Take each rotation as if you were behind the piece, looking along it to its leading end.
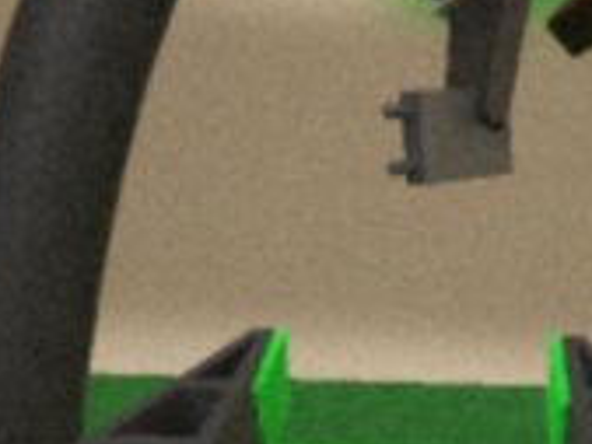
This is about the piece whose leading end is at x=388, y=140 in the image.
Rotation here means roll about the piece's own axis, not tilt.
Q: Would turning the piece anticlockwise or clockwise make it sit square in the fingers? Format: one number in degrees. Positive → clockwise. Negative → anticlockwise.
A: 20

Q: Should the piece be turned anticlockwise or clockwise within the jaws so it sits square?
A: clockwise
